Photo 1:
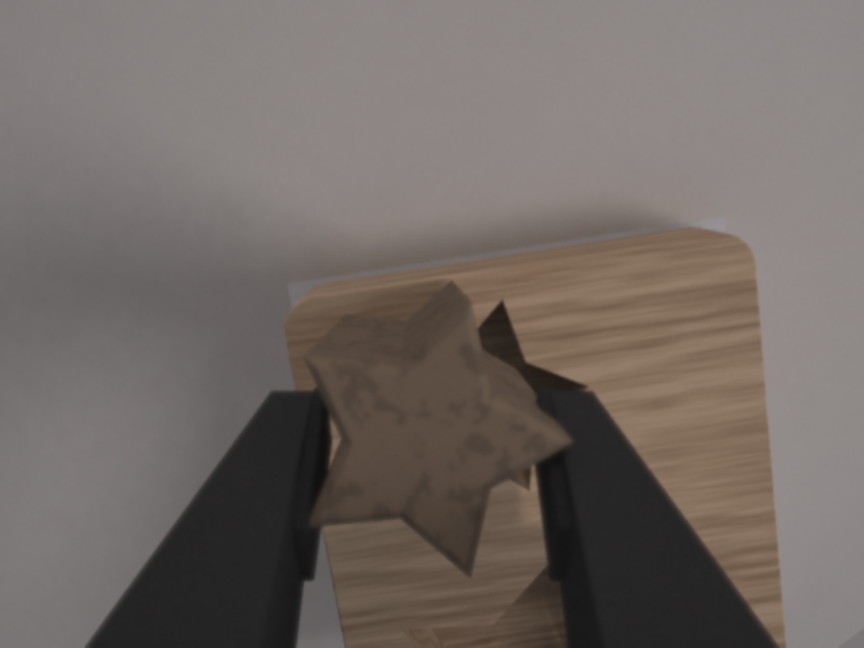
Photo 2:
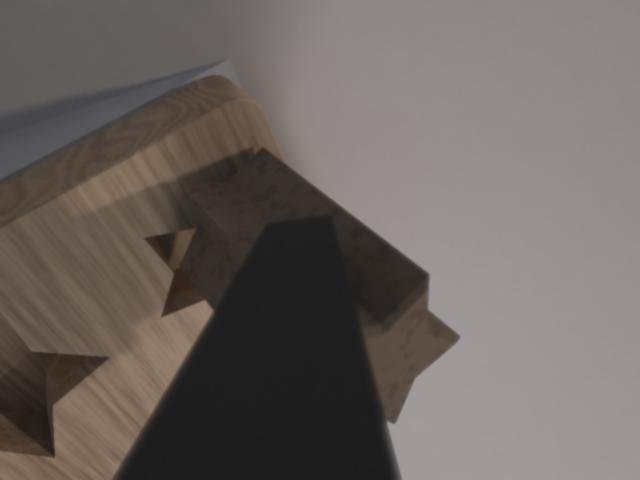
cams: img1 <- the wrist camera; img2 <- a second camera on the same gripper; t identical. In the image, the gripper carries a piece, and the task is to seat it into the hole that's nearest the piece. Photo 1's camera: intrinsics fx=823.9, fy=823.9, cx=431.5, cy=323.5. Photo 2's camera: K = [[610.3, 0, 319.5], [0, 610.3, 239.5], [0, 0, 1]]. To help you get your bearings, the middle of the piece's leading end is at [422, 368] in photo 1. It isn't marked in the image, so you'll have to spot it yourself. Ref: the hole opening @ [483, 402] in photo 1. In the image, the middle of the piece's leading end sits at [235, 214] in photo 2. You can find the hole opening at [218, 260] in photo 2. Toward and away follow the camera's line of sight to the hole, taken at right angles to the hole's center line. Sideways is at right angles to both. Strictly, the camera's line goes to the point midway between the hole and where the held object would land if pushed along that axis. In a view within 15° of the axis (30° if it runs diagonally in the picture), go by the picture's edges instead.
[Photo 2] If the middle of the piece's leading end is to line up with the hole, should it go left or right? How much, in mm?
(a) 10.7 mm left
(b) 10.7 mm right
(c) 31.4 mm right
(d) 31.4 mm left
a
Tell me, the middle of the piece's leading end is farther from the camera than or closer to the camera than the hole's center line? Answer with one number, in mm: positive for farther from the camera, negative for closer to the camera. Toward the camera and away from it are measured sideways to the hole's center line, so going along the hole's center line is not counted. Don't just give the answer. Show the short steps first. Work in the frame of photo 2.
Photo 2: tip at [235, 214], hole at [218, 260]
Photo 1: tip at [422, 368], hole at [483, 402]
Let g be the gap along the axis, d the offset away from photo 2's camera, and s the offset to the right in photo 2
s ≈ 10.7 mm
In photo 2 it looks -8.0 mm out along the axis: 0.61 g + 0.79 d - 0.04 s = -8.0
In photo 1 it looks -11.0 mm across the axis (right is positive): 1.0 d = -11.0
Solving: g = 1.8 mm, d = -11.0 mm
Answer: -11.0
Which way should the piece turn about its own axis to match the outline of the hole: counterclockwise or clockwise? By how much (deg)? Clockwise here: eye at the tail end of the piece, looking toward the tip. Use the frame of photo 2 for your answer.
9° counterclockwise
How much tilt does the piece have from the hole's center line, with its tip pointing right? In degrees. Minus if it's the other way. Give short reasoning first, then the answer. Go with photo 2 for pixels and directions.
Tip at [235, 214]
50 mm back along its center line: [341, 319]
If it were straight, that would be at [321, 328]
The difference has a component of 21.5 px right
At about 4.89 px/mm, that's 21.5 / 4.89 = 4.4 mm
Its tail end leans asin(4.4 / 50) = 5° that way, so its tip points left
Answer: -5
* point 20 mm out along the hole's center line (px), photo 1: [490, 431]
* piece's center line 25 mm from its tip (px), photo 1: [423, 389]
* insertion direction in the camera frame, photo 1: [0.00, -0.19, 0.98]
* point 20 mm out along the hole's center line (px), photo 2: [244, 301]
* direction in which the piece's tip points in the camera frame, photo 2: [-0.53, -0.47, 0.70]
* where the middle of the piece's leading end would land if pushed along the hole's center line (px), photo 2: [233, 210]
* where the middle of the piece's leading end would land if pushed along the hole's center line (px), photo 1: [422, 366]
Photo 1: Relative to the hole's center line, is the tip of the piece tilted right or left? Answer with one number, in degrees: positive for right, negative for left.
-1
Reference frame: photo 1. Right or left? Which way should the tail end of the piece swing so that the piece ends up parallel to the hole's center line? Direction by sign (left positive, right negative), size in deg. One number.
1
